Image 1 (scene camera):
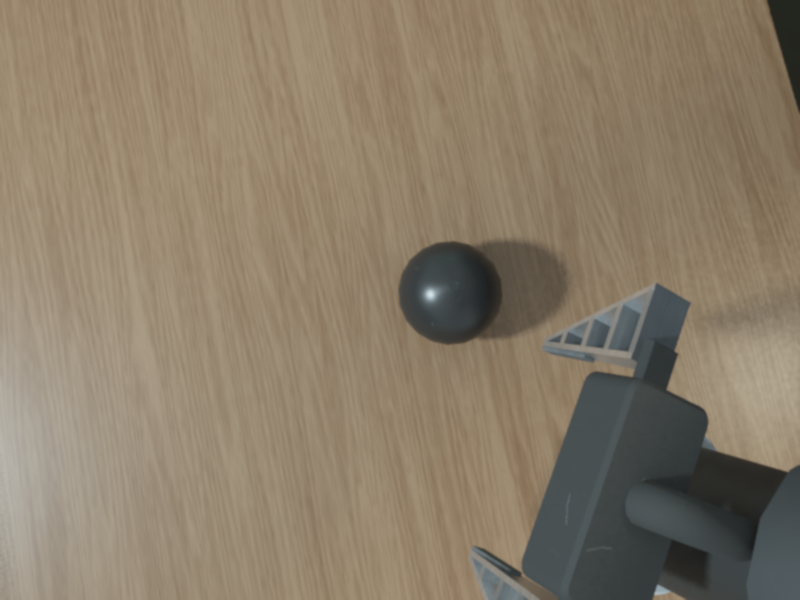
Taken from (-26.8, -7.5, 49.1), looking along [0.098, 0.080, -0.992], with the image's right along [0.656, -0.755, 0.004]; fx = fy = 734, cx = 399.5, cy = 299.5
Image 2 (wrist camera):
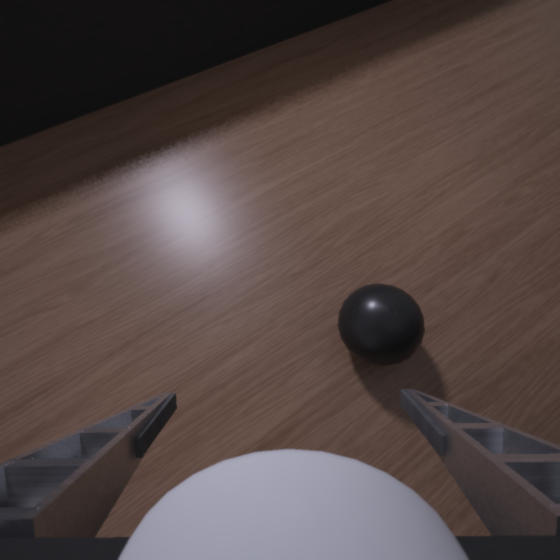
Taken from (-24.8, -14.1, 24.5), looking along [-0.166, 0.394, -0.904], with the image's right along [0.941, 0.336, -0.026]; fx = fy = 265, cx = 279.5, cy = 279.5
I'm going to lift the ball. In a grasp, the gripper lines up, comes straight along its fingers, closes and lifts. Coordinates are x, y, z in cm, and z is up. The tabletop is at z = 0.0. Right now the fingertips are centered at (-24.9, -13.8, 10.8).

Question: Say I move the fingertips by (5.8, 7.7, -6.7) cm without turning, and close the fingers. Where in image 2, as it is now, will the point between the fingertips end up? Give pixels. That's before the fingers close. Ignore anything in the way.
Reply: (390, 326)

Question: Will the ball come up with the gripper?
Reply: Yes

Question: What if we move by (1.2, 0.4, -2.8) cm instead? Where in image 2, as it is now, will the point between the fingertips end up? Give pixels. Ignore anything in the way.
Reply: (310, 400)

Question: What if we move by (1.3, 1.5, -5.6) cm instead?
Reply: (313, 384)
